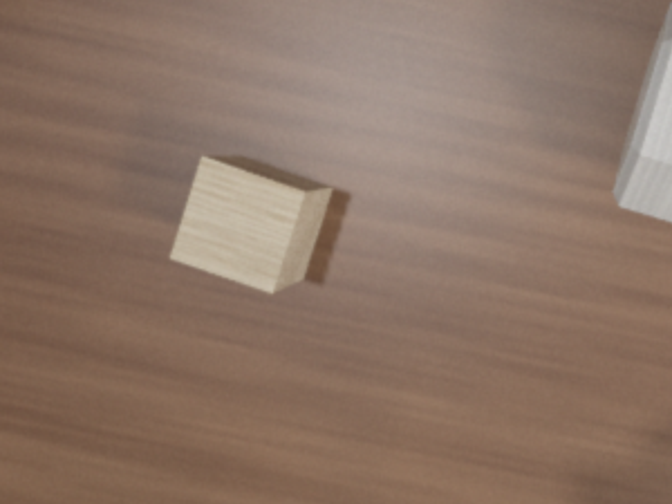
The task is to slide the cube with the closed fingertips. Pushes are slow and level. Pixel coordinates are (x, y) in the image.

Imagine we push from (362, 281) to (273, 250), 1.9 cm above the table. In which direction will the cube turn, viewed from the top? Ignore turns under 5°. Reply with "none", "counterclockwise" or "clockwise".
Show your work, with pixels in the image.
In the image, it goes mostly left.
The center of mass is at (255, 221).
The push's line passes below the center of mass.
Pushing left, below the center of mass, turns it clockwise.
Answer: clockwise
